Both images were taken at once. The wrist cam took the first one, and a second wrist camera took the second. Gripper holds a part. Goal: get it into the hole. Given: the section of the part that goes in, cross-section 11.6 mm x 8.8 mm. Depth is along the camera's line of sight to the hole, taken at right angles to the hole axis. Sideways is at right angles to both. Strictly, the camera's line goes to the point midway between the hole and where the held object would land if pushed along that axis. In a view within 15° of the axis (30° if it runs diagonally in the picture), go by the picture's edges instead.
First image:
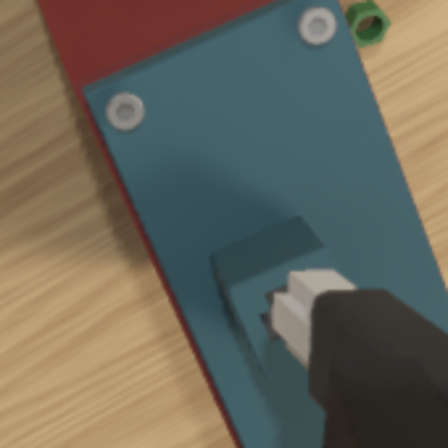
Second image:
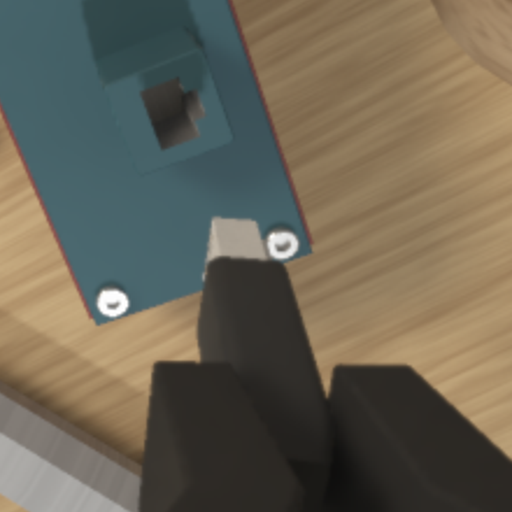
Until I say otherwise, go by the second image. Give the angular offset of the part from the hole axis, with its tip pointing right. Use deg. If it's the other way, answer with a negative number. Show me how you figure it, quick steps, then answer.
Tip at (228, 249)
30 mm back along its center line: (253, 361)
If it were straight, that would be at (277, 348)
The difference has a component of 27.1 px left
At about 7.64 px/mm, that's 27.1 / 7.64 = 3.5 mm
Its rear end leans asin(3.5 / 30) = 7° that way, so its tip points right
Answer: 7
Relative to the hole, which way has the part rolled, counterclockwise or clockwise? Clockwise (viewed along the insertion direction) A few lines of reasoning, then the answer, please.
Across its tip, its midline runs from (200, 247) to (257, 252)
Matched to the hole, that would run from (201, 257) to (256, 241)
So it's rolled about 25° clockwise
Answer: clockwise
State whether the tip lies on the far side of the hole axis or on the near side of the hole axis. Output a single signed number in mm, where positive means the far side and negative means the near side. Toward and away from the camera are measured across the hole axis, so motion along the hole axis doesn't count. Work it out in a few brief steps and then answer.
The second image: tip at (228, 249), hole at (169, 114)
The first image: tip at (308, 308), hole at (296, 315)
Let g be the gap along the axis, d the offset away from the second image's camera, and s the offset to the right in the second image
s ≈ -1.3 mm
In the second image it looks 23.8 mm out along the axis: 0.36 g + 0.93 d + 0.01 s = 23.8
In the first image it looks 0.0 mm out along the axis: 0.47 g - 0.88 d - 0.05 s = 0.0
Solving: g = 27.7 mm, d = 14.9 mm
Answer: 14.9
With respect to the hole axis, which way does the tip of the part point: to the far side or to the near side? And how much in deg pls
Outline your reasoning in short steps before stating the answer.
If it were straight, the part would be seen about 29° from end-on
It's seen about 31° from end-on
Its rear end leans 31 - 29 = 2° to the far side, so its tip points to the near side
Answer: near side, 2°
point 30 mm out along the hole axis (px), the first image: (348, 396)
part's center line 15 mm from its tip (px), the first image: (348, 343)
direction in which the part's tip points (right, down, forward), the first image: [-0.14, -0.19, 0.97]
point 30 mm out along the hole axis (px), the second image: (201, 175)
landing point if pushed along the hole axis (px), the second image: (196, 183)
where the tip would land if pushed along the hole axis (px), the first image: (264, 242)
